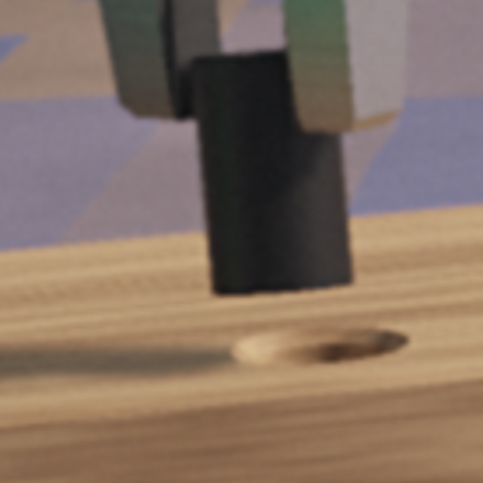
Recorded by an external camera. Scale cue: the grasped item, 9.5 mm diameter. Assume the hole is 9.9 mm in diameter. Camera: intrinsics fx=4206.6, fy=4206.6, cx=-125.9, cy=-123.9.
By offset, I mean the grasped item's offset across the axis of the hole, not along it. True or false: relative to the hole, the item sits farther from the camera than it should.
False
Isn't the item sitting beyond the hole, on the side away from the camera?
No
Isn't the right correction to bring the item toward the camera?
No
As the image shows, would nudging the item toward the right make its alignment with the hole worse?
No
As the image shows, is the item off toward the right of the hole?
No
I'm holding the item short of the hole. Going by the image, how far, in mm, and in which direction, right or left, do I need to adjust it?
2.2 mm, right
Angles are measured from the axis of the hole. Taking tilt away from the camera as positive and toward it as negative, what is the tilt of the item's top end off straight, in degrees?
+6.7°
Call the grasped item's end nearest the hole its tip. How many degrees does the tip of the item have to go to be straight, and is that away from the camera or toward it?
6.7°, away from the camera
